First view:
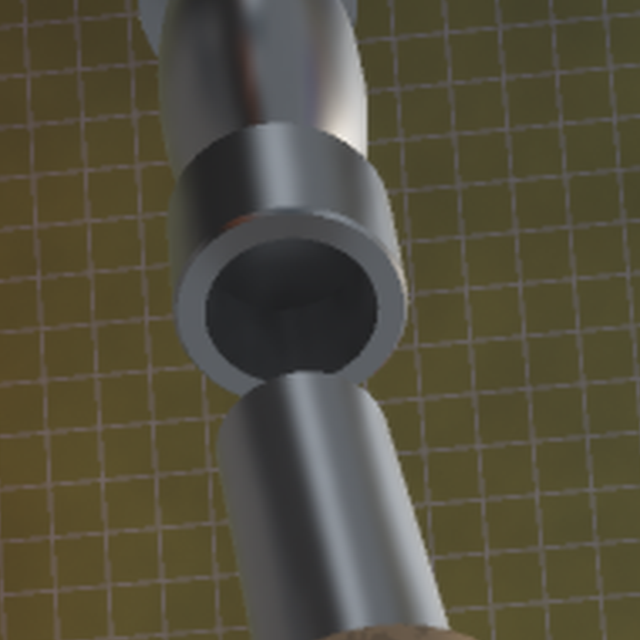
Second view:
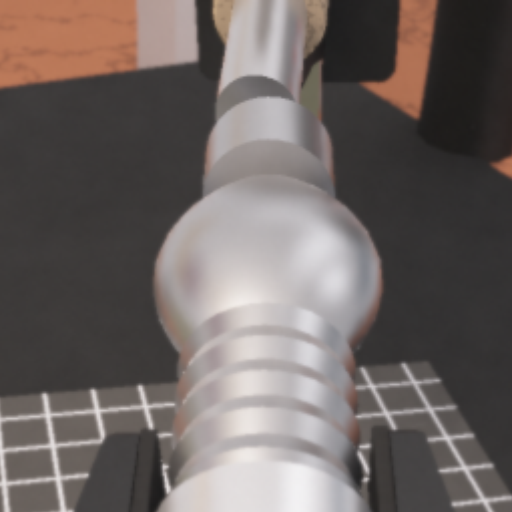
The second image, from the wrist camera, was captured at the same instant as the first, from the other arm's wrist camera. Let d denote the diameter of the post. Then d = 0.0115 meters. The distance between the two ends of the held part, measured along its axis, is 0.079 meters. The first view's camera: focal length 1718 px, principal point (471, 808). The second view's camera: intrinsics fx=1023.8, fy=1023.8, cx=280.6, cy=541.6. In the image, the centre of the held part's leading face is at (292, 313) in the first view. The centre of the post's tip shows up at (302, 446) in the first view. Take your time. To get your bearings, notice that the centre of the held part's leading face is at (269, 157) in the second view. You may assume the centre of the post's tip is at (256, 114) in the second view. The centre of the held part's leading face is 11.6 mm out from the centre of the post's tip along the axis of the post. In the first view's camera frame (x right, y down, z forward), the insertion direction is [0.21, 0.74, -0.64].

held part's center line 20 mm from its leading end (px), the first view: (269, 154)
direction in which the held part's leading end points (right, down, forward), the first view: [0.15, 0.78, -0.60]
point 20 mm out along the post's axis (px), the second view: (245, 204)
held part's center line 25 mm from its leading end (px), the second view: (268, 272)
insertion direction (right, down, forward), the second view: [0.06, -0.81, 0.59]
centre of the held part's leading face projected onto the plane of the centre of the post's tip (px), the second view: (275, 107)
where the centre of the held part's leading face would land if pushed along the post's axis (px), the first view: (318, 412)
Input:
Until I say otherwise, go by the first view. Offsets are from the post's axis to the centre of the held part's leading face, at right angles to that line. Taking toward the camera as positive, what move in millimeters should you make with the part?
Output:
-2 mm
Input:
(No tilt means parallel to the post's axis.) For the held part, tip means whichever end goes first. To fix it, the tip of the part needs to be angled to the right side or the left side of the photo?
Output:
It needs to be angled to the right side.
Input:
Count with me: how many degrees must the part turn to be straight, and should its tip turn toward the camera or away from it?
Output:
3 degrees, toward the camera.
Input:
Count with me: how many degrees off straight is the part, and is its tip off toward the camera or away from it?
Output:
3 degrees, away from the camera.
